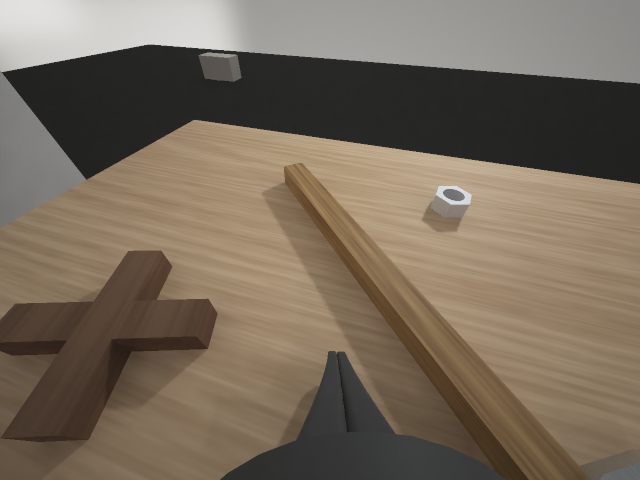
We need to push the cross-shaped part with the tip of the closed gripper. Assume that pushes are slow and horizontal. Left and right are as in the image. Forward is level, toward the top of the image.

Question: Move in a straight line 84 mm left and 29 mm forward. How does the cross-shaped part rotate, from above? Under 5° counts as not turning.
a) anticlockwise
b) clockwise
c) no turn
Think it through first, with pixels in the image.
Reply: The push goes from (336, 357) to (181, 300).
In the image, it goes mostly left.
The center of mass is at (112, 326).
The push's line passes above the center of mass.
Pushing left, above the center of mass, turns it counterclockwise.
Answer: a
